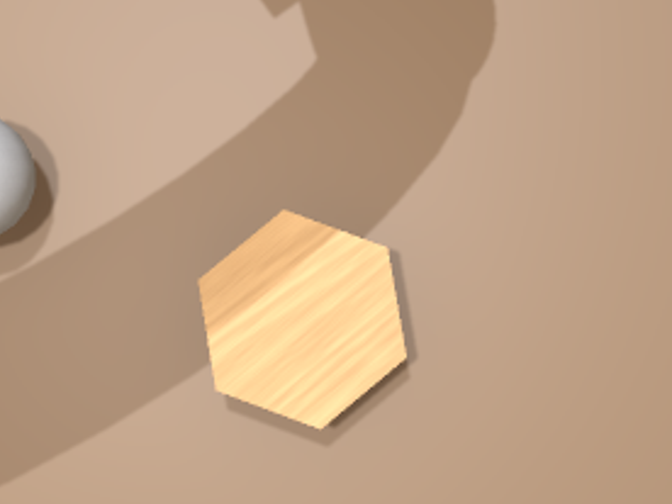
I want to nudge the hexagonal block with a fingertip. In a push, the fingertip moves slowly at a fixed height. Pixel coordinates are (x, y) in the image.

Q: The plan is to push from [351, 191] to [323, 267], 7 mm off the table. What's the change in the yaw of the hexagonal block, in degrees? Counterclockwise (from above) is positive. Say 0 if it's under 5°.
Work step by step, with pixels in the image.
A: In the image, it goes mostly down.
The center of mass is at [303, 318].
The push's line passes through the center of mass.
Pushing down, through the center of mass, slides it with almost no turn.
Answer: 0
